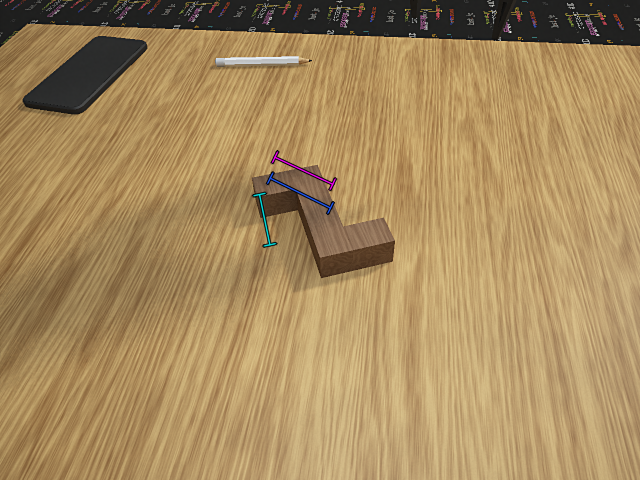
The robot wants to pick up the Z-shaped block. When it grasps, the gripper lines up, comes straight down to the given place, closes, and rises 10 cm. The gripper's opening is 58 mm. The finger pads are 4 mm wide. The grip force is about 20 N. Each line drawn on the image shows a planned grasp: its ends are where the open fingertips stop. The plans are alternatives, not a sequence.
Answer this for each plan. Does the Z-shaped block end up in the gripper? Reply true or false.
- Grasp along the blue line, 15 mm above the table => false
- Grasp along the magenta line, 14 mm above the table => false
